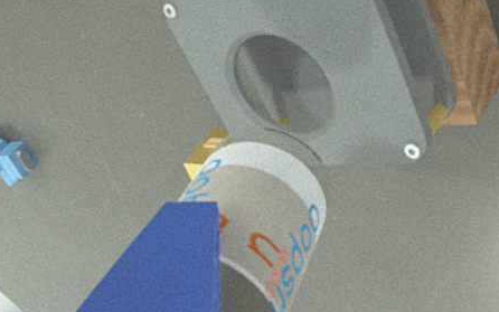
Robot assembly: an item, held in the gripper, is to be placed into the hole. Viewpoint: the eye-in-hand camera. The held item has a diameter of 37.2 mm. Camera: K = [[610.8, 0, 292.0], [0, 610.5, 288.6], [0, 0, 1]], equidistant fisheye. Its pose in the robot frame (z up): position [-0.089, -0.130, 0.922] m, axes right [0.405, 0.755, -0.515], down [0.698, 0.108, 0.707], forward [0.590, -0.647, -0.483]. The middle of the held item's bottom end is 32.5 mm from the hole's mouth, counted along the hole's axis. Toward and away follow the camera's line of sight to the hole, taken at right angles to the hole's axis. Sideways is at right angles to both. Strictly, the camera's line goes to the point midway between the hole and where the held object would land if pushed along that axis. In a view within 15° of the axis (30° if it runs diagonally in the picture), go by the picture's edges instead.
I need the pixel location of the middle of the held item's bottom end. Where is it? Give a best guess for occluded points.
(271, 179)
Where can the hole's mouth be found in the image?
(278, 89)
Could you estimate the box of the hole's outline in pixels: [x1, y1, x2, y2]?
[229, 37, 330, 136]
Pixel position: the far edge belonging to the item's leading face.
(242, 210)
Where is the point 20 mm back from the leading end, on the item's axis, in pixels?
(248, 221)
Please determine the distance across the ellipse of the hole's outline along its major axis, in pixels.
117
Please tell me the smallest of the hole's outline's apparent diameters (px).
79
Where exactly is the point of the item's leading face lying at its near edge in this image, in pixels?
(304, 145)
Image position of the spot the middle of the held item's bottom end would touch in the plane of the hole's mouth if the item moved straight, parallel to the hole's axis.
(325, 118)
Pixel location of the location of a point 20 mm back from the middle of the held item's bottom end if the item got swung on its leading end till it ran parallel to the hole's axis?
(232, 224)
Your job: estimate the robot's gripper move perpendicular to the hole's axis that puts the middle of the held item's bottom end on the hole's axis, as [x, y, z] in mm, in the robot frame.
[-12.9, -13.4, 0.0]
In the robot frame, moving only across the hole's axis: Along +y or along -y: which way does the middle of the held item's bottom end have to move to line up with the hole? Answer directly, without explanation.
-y
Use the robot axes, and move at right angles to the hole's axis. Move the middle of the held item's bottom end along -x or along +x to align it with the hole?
-x
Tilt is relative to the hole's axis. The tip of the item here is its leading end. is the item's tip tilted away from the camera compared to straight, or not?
yes
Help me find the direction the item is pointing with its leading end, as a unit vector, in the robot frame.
[0.03, -0.30, -0.95]
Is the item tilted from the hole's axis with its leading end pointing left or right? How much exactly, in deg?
7.0° left
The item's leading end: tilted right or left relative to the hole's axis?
left
